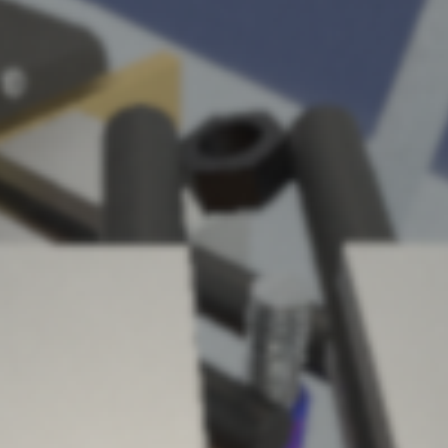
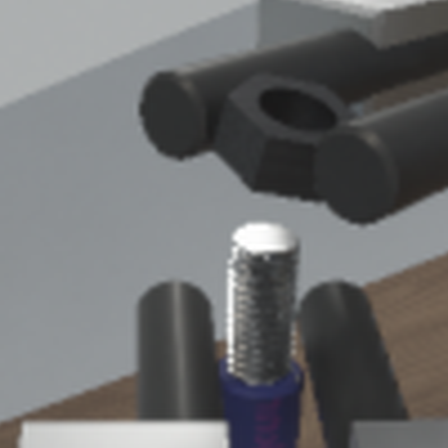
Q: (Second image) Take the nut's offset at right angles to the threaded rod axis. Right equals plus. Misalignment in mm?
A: 1.0 mm

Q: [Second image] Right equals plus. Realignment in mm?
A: -1.0 mm

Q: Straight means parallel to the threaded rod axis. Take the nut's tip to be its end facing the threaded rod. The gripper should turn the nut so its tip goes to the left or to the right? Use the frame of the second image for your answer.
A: So the tip goes to the right.

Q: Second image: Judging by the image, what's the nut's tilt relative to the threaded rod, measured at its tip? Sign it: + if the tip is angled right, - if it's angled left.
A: -12°

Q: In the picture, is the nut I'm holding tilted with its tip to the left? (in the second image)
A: Yes

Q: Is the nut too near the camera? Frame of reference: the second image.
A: Yes

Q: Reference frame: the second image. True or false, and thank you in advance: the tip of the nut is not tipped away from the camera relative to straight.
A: False
